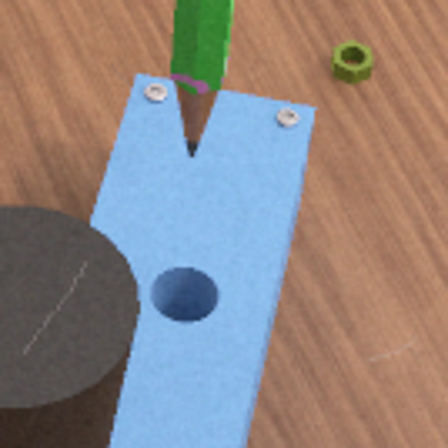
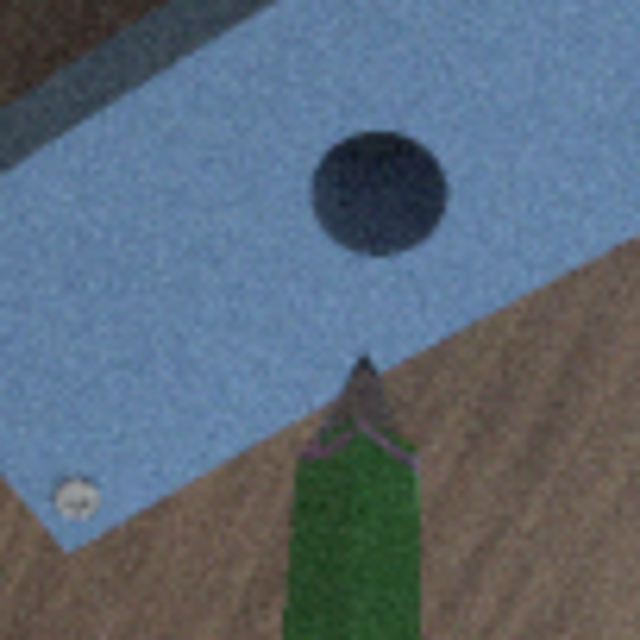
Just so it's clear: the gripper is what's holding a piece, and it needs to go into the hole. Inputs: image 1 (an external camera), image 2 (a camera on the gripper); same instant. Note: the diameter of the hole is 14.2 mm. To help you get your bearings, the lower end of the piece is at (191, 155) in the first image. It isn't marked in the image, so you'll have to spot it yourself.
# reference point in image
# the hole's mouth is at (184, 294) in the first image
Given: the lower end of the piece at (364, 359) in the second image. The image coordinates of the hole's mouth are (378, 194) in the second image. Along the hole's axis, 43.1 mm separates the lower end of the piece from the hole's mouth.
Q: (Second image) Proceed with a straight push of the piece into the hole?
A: Yes. It's lined up and straight, so guide it straight in.
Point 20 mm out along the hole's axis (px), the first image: (190, 233)
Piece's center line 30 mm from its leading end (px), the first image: (201, 42)
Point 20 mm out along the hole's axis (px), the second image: (376, 267)
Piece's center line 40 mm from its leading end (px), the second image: (354, 593)
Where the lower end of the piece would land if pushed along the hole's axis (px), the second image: (371, 187)
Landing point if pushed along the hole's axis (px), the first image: (179, 294)
